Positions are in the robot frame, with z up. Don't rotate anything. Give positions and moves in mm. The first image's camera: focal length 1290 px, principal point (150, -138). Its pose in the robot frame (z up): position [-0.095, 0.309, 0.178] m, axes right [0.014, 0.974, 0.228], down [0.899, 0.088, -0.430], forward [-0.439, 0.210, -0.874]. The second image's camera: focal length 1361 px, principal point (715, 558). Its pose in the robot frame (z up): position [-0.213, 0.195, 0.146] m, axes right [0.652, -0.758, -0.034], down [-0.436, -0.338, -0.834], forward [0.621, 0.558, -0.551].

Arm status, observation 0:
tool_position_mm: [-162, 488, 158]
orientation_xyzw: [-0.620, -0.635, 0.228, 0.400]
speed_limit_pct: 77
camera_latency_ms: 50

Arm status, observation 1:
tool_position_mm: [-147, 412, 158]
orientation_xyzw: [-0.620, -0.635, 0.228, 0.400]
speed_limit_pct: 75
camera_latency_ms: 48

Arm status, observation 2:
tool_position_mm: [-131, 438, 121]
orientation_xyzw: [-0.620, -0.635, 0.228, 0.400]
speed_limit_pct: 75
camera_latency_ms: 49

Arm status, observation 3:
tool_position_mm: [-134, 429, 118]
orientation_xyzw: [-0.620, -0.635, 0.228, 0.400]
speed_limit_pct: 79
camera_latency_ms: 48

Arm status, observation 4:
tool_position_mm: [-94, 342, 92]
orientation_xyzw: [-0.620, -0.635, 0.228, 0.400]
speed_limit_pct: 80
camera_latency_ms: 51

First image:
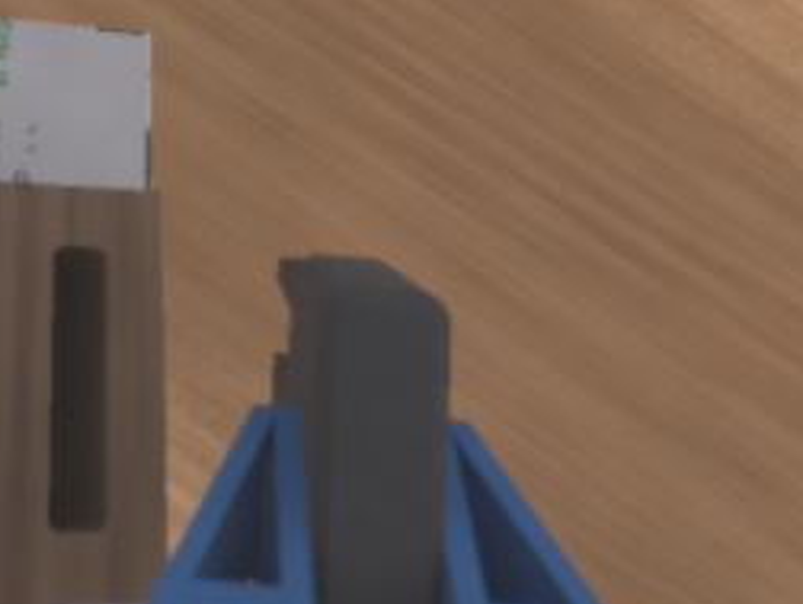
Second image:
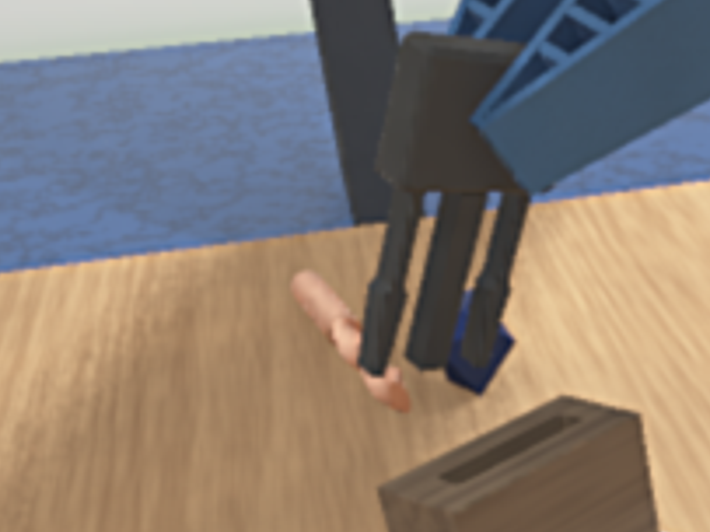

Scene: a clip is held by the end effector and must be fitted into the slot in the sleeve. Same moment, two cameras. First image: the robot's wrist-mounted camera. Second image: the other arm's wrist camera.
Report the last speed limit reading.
80%
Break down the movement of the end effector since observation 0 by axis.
[68, -146, -66]
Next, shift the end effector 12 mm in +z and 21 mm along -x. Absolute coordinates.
[-115, 342, 104]
